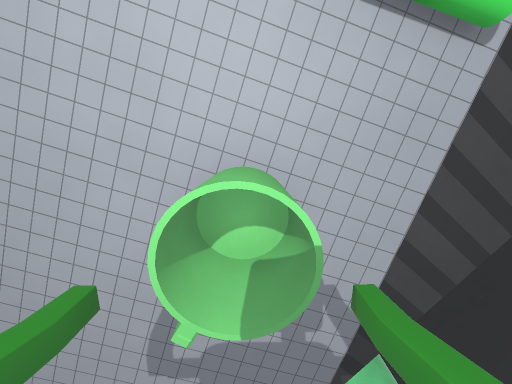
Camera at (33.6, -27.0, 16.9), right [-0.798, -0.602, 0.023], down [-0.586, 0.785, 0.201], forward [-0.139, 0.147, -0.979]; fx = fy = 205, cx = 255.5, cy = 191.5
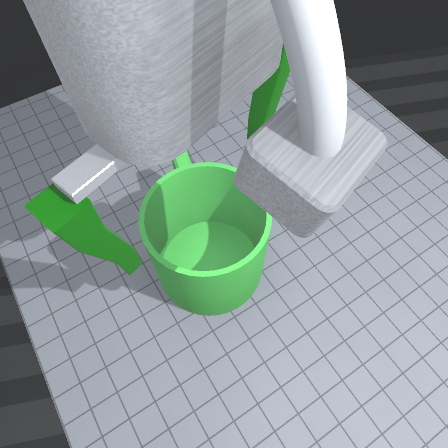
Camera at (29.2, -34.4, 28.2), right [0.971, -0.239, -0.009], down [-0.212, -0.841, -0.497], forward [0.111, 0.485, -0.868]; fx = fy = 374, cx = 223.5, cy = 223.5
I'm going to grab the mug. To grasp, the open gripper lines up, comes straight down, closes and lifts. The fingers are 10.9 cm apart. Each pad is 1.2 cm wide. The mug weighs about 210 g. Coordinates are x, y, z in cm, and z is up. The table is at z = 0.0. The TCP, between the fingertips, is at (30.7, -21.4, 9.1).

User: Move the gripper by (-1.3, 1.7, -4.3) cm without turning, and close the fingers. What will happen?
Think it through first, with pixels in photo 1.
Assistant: Open fingertips: (152, 279) and (318, 278)
Their height above the table: 4.8 cm
Way in: clear.
The fingers overlap it by 3.1 cm from their tips.
Width at the pads: 6.8 cm
Once gripped, the pads press on it about 30° from head-on.
Weight: about 210 g
Center of mass: (237, 237), 2.4 cm horizontally from the middle of where it's gripped
The pads can hold that.
Answer: It's held firmly, and lifts cleanly.
